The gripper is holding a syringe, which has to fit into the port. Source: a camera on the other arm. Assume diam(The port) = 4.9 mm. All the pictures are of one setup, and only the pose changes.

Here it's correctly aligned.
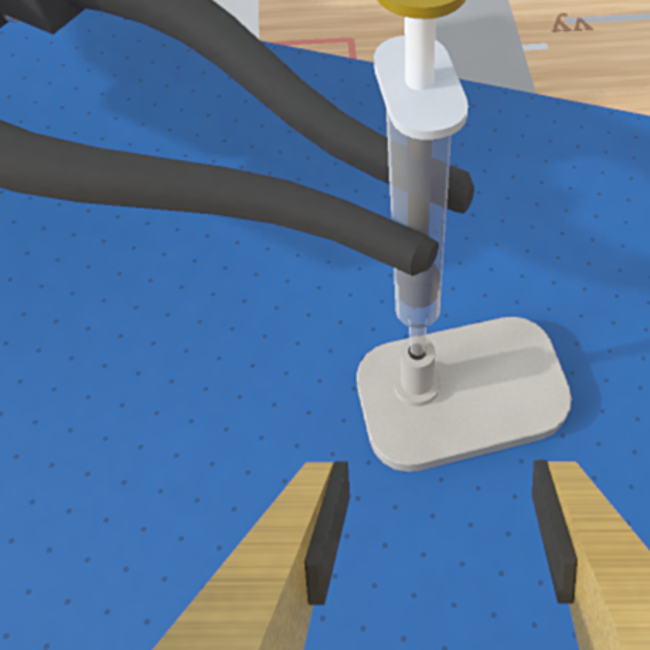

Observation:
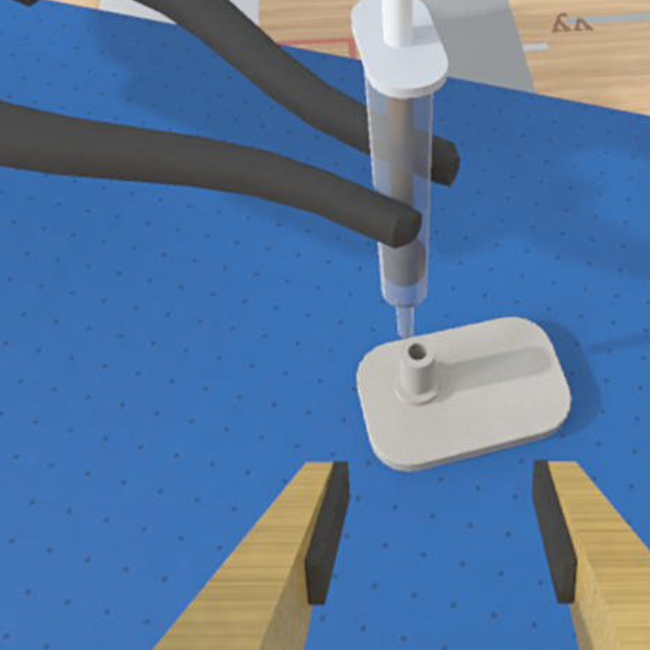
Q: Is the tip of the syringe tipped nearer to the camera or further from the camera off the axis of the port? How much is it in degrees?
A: 0°
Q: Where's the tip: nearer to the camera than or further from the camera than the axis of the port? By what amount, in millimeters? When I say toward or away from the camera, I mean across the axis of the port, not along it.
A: 2.0 mm further
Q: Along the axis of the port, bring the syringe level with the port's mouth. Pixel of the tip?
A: (405, 344)
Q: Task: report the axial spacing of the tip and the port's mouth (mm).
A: 6.4

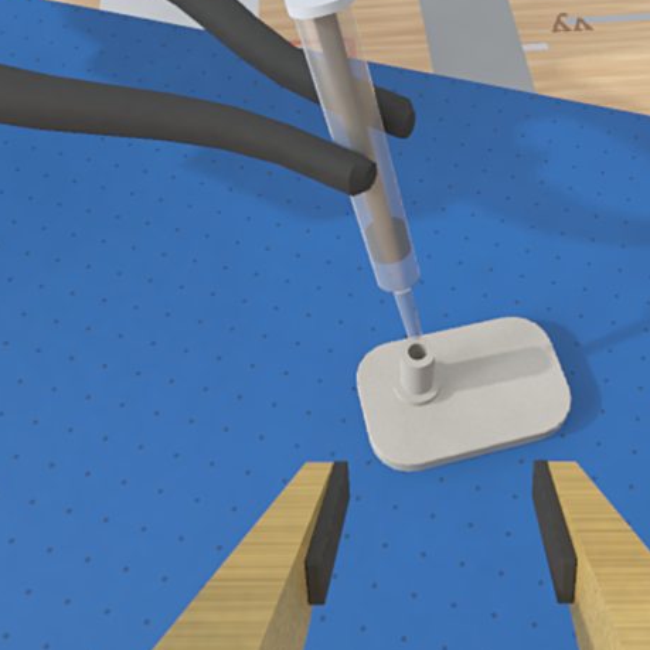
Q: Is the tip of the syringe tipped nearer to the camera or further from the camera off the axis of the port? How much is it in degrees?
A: 16° nearer
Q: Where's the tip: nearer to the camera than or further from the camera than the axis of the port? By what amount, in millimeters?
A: 2.5 mm further
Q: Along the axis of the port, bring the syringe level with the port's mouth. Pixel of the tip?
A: (415, 342)
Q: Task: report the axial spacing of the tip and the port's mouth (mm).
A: 3.5

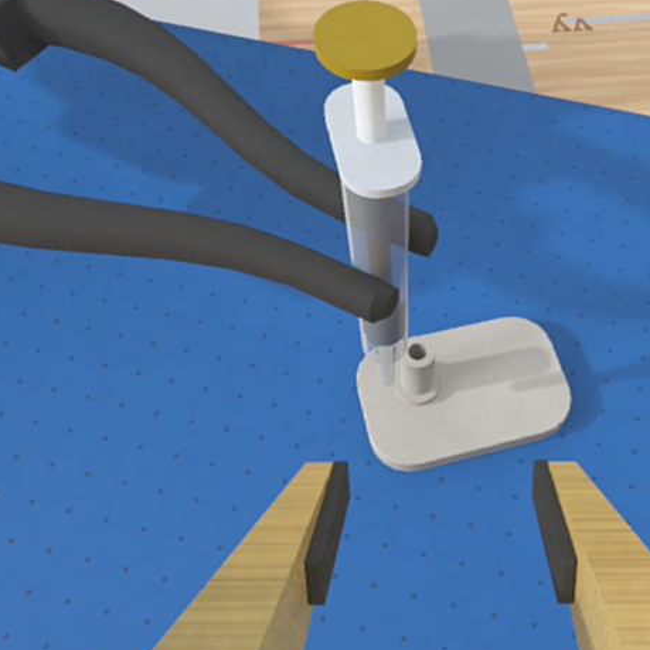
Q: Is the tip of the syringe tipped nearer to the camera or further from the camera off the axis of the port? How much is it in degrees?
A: 1° further
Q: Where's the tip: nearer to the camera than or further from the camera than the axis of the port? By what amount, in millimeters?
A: 8.0 mm nearer
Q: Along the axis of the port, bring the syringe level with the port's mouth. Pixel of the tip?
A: (387, 381)
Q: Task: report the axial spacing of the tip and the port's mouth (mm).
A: 0.8

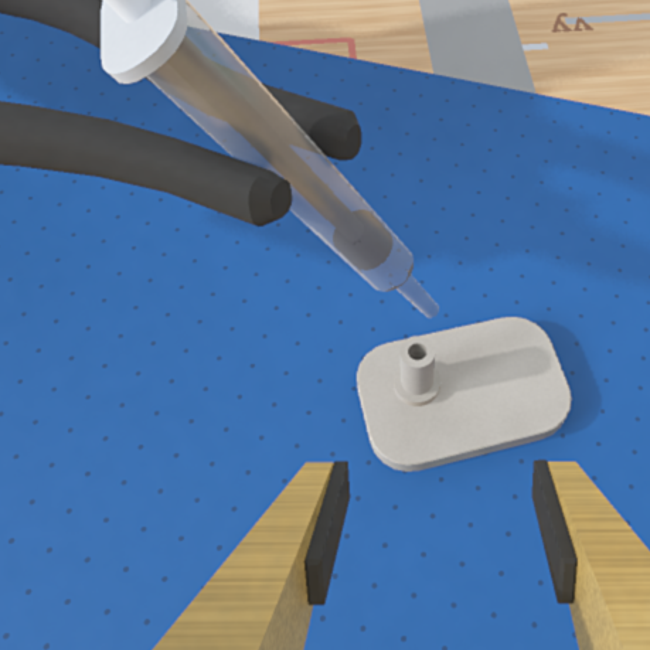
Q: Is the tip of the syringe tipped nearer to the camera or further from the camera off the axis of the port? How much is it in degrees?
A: 4° further
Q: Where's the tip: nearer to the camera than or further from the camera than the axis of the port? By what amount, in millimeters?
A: 2.8 mm nearer
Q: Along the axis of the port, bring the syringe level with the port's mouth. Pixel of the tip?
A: (429, 361)
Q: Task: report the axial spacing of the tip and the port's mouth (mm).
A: 24.3

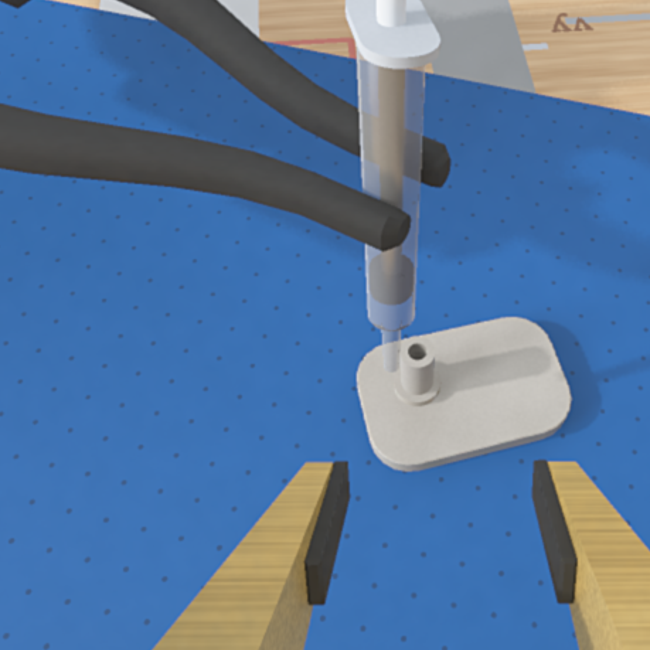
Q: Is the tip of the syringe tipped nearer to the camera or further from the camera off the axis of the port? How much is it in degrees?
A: 10° nearer
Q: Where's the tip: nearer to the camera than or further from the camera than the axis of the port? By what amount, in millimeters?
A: 8.0 mm nearer
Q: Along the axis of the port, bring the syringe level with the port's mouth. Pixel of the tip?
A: (392, 381)
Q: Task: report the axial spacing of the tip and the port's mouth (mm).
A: 7.9

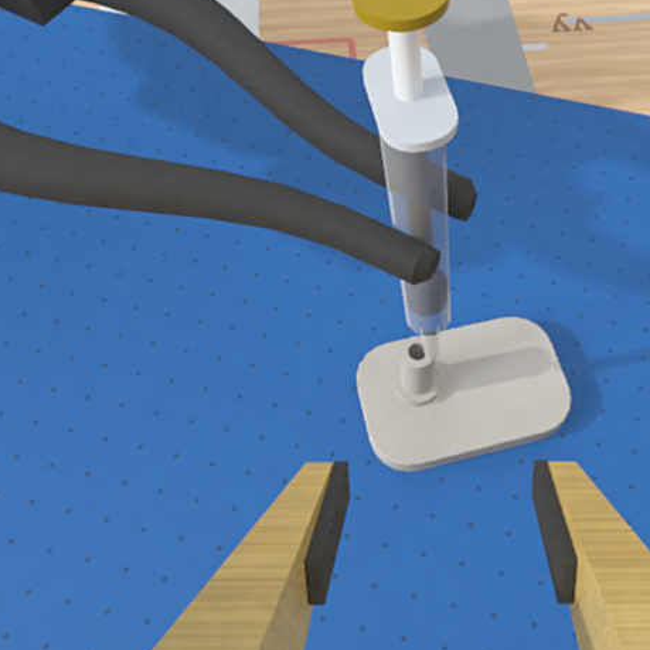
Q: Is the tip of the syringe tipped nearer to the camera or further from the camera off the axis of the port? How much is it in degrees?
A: 1° further
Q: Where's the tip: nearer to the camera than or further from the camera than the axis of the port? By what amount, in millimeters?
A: 1.9 mm nearer
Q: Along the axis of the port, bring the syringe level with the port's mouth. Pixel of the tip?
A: (431, 358)
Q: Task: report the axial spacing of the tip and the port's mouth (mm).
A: 1.6

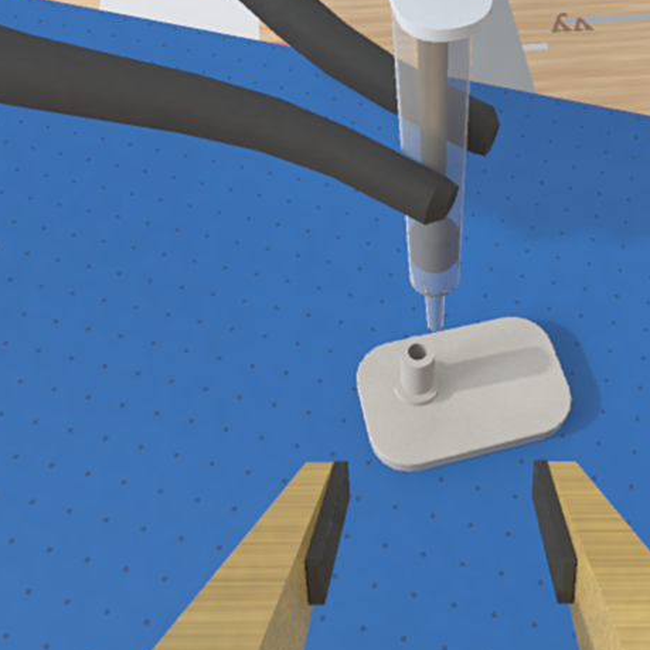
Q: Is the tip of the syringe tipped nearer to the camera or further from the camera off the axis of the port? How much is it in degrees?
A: 0°
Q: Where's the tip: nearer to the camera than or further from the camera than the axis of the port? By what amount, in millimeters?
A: 3.2 mm nearer
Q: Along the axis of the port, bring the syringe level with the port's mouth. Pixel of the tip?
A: (433, 363)
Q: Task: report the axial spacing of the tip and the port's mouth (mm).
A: 19.2
